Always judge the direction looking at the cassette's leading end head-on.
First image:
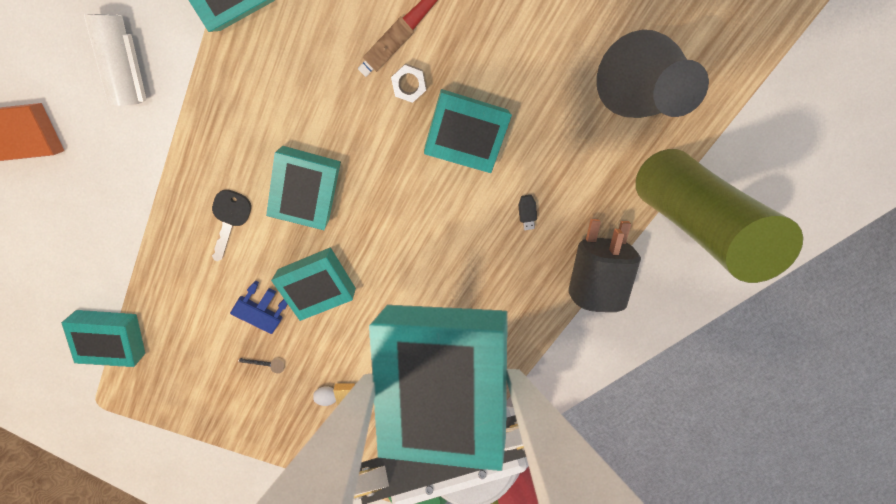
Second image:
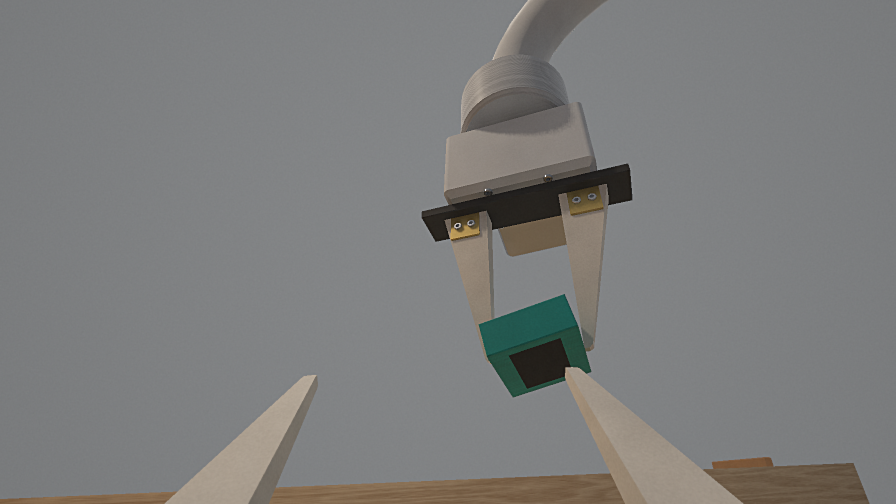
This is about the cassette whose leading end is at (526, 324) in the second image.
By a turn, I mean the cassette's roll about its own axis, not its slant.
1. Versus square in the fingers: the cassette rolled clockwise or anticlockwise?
anticlockwise

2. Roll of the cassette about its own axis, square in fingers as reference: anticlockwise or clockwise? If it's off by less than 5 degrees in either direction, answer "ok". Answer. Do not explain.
anticlockwise
